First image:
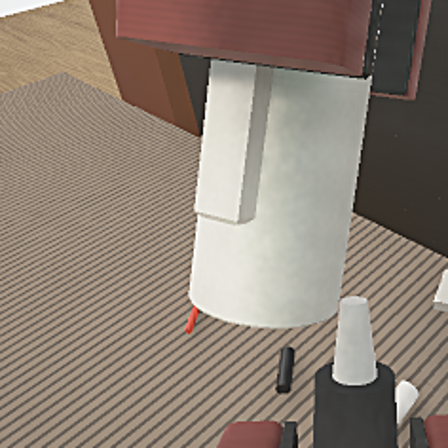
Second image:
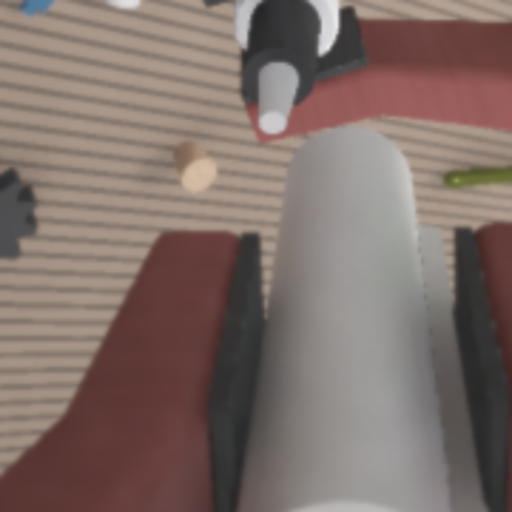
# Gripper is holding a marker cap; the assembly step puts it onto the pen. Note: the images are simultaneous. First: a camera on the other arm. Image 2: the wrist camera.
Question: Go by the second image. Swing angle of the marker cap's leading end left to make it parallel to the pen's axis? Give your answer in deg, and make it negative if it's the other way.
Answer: 1

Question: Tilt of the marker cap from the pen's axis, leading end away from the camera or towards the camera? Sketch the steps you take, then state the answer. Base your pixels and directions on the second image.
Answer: If it were straight, the marker cap would be seen about 41° from end-on
It's seen about 32° from end-on
Its back end leans 41 - 32 = 9° towards the camera, so its leading end points away from the camera
Answer: away

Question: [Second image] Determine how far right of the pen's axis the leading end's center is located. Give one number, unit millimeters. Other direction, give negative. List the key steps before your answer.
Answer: Leading end at (348, 182), pen at (272, 122)
Gap along the axis ≈ 2.2 mm
Pushed straight on, it lands at (348, 169)
Its miss has a component of 78.1 px right
Scale that way ≈ 8.36 px/mm
Offset = 78.1 / 8.36 = 9.3 mm
Answer: 9.3

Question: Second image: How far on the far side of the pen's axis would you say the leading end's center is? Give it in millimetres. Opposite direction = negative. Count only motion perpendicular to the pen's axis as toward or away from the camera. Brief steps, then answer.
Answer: The second image: leading end at (348, 182), pen at (272, 122)
The first image: leading end at (264, 300), pen at (354, 300)
Let g be the gap along the axis, d the offset away from the second image's camera, and s the offset to the right in the second image
s ≈ 9.3 mm
In the second image it looks 5.8 mm out along the axis: 0.61 g + 0.79 d - 0.06 s = 5.8
In the first image it looks 0.1 mm out along the axis: 0.96 g + 0.1 d - 0.28 s = 0.1
Solving: g = 2.2 mm, d = 6.4 mm
Answer: 6.4

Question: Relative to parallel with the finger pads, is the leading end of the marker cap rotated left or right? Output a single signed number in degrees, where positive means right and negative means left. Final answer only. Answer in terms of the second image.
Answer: 0
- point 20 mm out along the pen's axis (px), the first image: (352, 124)
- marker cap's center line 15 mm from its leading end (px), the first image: (283, 154)
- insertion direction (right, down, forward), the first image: [0.01, 1.00, 0.08]
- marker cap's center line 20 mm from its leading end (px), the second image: (346, 301)
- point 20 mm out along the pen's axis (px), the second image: (255, 255)
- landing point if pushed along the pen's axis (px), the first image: (265, 321)
